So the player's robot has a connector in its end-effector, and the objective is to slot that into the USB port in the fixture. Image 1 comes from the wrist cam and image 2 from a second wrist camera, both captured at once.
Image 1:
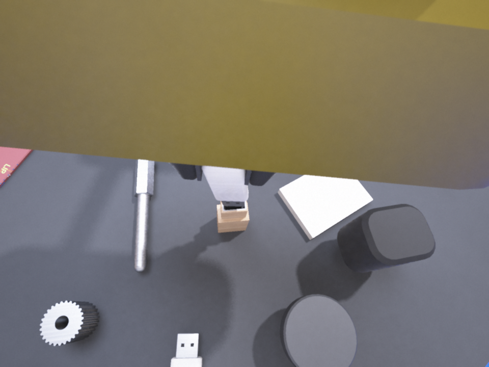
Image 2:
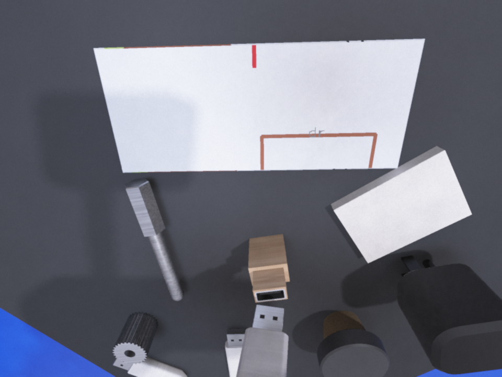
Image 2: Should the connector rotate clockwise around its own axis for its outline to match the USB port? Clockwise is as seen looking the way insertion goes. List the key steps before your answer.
Across its tip, its midline runs from (256, 307) to (284, 311)
Matched to the USB port, that would run from (256, 309) to (284, 309)
So it's rolled about 10° clockwise
=> No
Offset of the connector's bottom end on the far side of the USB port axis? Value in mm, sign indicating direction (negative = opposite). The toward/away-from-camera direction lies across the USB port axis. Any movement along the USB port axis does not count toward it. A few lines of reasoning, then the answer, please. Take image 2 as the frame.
Image 2: tip at (270, 309), USB port at (270, 295)
Image 1: tip at (234, 202), USB port at (234, 205)
Let g be the gap along the axis, d the offset away from image 2's camera, and s the offset to the right in image 2
s ≈ -0.5 mm
In image 2 it looks 5.7 mm out along the axis: 0.72 g + 0.69 d = 5.7
In image 1 it looks 1.6 mm out along the axis: 0.34 g - 0.93 d + 0.15 s = 1.6
Solving: g = 7.1 mm, d = 0.8 mm
=> 0.8
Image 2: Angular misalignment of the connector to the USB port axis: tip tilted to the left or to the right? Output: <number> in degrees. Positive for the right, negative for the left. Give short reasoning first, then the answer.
Tip at (270, 309)
20 mm back along its center line: (264, 354)
If it were straight, that would be at (272, 354)
The difference has a component of 8.2 px to the left
At about 2.73 px/mm, that's 8.2 / 2.73 = 3.0 mm
Its back end leans asin(3.0 / 20) = 9° that way, so its tip points to the right
=> 9
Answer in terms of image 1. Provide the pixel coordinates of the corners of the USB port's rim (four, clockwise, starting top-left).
(223, 202), (244, 200), (245, 208), (223, 210)
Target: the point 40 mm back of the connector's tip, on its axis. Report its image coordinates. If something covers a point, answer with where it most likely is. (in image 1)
(225, 171)
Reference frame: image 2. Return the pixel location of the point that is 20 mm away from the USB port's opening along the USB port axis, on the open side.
(272, 335)
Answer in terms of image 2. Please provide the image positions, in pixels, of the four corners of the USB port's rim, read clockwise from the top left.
(255, 293), (283, 289), (284, 297), (257, 300)
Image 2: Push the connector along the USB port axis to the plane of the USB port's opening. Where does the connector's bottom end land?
(269, 296)
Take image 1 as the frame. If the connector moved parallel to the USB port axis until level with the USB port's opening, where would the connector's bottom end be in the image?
(233, 206)
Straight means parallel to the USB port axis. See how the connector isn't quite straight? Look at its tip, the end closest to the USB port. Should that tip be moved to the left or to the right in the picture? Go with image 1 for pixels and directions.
Left
